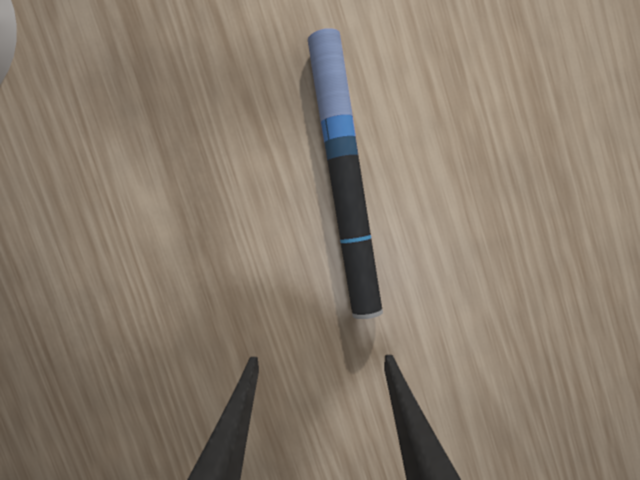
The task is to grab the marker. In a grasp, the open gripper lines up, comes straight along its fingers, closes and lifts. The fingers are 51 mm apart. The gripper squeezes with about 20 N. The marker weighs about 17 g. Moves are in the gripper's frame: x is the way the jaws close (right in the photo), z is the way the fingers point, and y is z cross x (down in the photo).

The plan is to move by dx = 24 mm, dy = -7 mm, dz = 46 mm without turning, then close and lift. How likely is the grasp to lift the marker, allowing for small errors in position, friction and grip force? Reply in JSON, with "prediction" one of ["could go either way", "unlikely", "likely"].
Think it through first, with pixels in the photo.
Open fingertips: (316, 288) and (415, 287)
Their height above the table: 8 mm
Way in: clear.
The fingers overlap it by 10 mm from their tips.
Width at the pads: 16 mm
Once gripped, the pads press on it about 10° from head-on.
Weight: about 17 g
Center of mass: (346, 178)
The pads can hold that.
Answer: {"prediction": "likely"}
